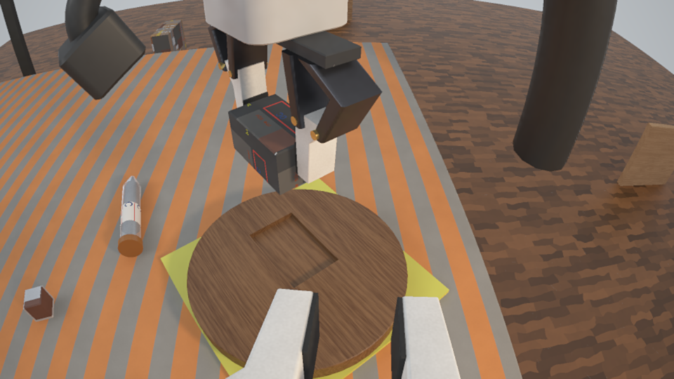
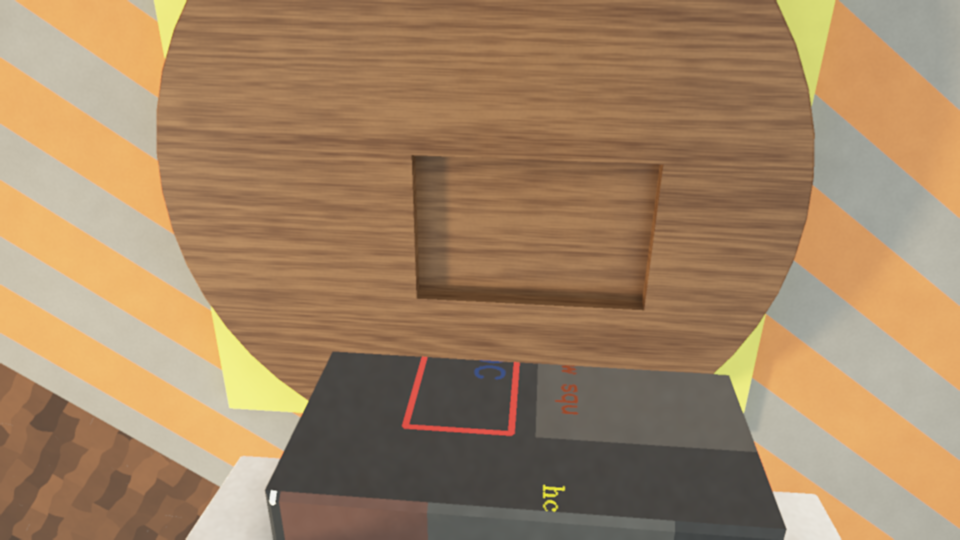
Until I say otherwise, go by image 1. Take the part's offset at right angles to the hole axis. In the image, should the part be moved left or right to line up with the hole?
Right
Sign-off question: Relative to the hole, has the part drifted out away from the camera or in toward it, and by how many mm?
In toward the camera, 2 mm
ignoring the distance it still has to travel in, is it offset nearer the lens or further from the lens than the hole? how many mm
nearer the lens, 2 mm
